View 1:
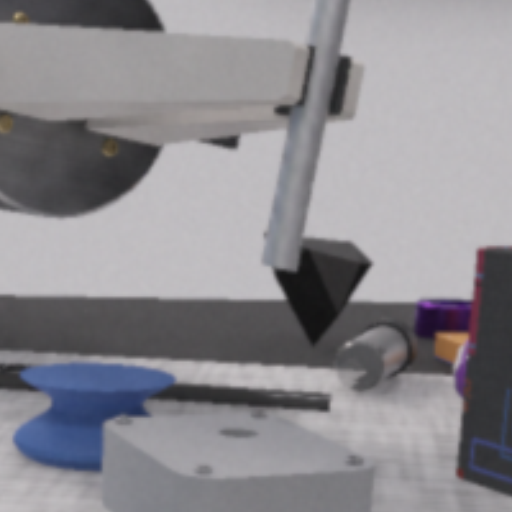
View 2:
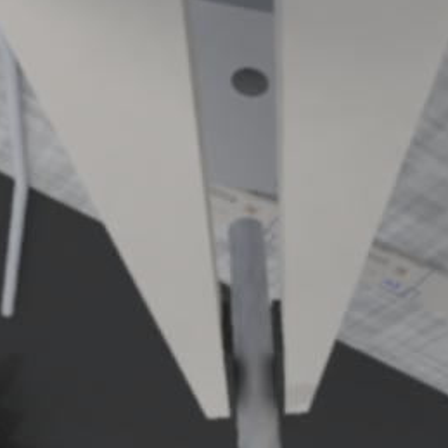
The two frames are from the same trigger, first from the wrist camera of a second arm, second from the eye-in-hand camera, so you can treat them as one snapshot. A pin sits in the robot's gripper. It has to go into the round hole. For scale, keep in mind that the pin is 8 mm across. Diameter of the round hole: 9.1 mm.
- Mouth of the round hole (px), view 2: (250, 82)
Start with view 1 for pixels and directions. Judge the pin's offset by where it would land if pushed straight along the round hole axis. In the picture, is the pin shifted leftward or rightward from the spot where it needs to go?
It's shifted rightward.
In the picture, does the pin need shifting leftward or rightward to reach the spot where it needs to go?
It needs shifting leftward.
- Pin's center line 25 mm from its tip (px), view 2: (251, 321)
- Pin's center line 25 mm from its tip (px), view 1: (301, 152)
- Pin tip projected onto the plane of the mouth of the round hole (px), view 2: (266, 105)
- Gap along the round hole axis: 38 mm
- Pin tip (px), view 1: (278, 268)
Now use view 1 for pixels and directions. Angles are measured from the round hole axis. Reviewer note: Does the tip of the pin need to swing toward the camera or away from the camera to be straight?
The tip needs to swing 6° away from the camera.
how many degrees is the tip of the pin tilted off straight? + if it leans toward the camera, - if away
+6°
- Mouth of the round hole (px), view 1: (238, 433)
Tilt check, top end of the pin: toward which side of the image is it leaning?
Right
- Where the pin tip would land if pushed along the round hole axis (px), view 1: (268, 437)
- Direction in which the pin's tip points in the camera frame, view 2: [-0.07, -0.86, 0.50]
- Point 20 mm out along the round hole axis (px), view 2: (238, 145)
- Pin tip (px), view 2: (246, 229)
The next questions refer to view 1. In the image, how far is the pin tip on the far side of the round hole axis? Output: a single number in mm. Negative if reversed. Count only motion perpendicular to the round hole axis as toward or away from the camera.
-4
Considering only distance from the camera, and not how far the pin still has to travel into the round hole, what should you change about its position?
Move it farther from the camera
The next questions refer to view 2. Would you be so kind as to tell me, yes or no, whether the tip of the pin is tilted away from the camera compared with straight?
Yes
